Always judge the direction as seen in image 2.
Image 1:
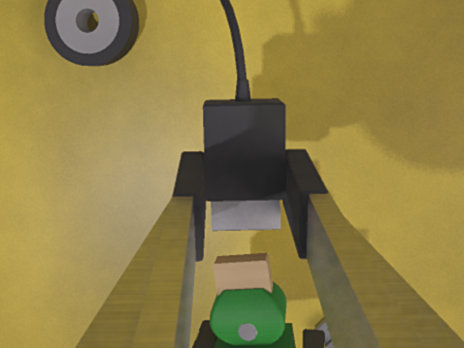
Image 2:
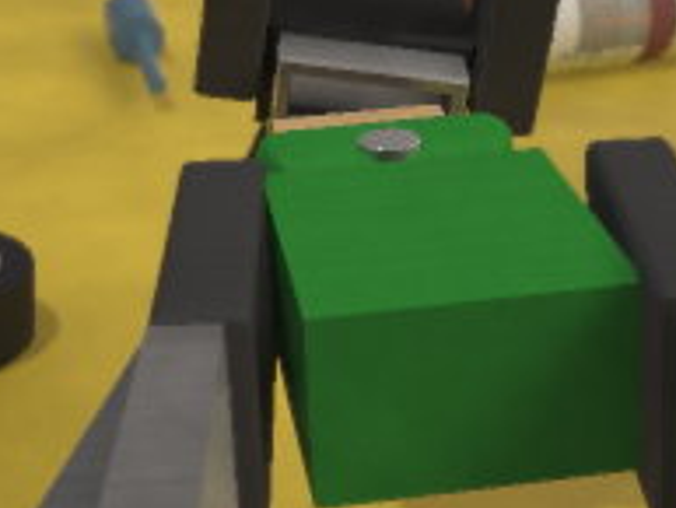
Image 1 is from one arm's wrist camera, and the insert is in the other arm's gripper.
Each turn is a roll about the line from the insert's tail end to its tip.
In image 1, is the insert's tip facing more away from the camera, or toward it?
Toward

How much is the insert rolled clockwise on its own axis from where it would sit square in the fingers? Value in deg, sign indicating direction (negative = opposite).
0
